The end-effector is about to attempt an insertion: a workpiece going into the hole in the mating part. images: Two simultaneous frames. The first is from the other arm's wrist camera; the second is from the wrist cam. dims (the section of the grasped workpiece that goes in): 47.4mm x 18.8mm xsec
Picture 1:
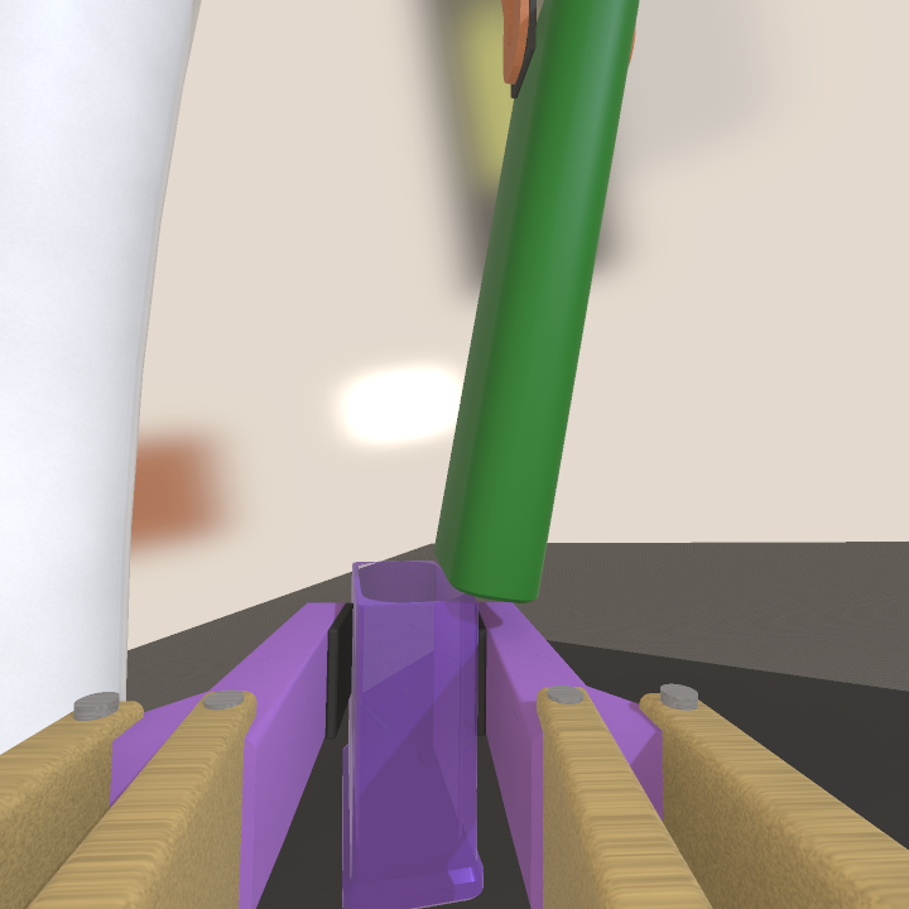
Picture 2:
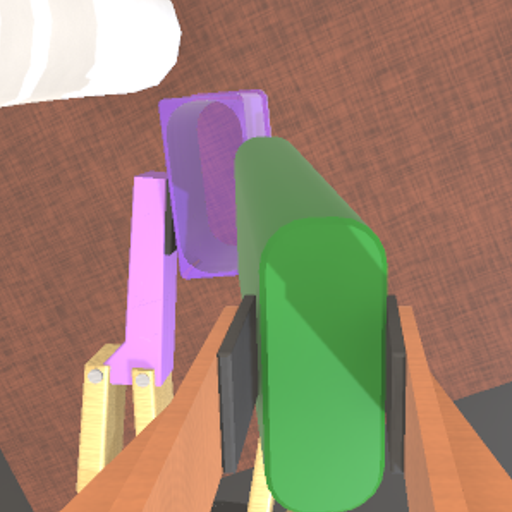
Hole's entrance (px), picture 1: [404, 577]
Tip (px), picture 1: [477, 574]
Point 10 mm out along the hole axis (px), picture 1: [405, 537]
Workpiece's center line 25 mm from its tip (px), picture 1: [495, 470]
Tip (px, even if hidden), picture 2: [268, 217]
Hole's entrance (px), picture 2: [210, 188]
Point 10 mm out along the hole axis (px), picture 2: [204, 192]
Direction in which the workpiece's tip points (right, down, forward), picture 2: [-0.16, -0.28, 0.95]
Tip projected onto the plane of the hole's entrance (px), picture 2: [269, 216]
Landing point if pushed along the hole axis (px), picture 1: [477, 583]
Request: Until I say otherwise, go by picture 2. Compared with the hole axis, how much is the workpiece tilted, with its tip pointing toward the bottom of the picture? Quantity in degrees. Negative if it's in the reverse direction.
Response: -2
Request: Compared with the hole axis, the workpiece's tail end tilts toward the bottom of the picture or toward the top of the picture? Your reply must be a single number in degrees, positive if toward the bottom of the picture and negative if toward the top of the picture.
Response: +2
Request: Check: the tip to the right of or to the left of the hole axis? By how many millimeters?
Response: 17.1 mm right
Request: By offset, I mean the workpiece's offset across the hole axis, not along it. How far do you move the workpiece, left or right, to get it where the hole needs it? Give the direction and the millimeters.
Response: 17.1 mm left
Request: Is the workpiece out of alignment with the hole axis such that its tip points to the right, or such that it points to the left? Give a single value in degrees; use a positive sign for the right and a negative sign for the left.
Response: -9
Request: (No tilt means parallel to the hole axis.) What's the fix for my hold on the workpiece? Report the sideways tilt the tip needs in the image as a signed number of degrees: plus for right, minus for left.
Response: 9°
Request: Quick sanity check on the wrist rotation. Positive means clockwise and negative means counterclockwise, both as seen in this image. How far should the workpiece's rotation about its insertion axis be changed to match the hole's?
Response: -5°
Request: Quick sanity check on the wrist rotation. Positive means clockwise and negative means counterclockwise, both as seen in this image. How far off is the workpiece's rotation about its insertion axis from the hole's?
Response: 5°
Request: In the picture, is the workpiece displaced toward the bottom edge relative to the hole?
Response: Yes
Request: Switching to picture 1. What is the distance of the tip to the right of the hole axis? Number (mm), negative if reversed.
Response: +17.9
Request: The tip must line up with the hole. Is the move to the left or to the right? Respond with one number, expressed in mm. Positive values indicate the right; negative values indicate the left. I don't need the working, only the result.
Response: -17.9
